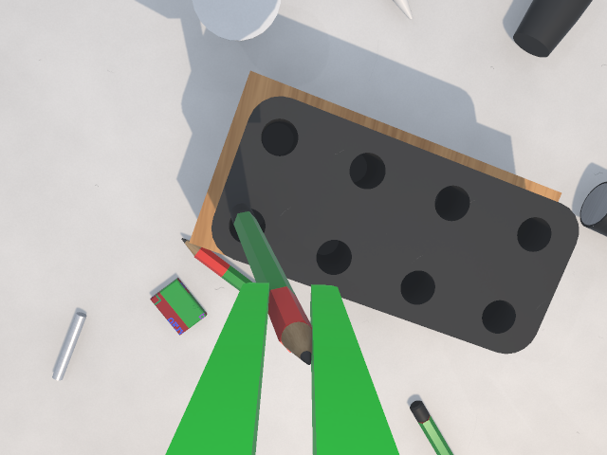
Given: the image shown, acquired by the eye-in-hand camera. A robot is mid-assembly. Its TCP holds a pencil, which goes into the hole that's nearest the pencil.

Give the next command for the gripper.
Swing the pencil's rear end 10° left and 10° up in the image, pivoting on its leading end. Shift the pencil 2.0 mm right and 5.0 mm down in the image. Then guide it straight in.
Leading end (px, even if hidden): [241, 213]
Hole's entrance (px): [247, 226]
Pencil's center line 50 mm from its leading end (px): [264, 264]
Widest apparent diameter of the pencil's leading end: 17 px
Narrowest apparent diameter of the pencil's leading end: 16 px
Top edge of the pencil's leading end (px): [241, 205]
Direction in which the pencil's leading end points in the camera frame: [-0.23, -0.31, 0.92]
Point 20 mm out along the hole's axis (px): [244, 234]
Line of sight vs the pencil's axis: 18°
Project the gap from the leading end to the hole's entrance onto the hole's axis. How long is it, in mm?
Can't tell exactly when looking along the axis: probably 0 to 5 mm. A look from the side would help.
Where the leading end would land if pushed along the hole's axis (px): [241, 212]
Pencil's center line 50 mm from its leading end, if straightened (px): [232, 234]
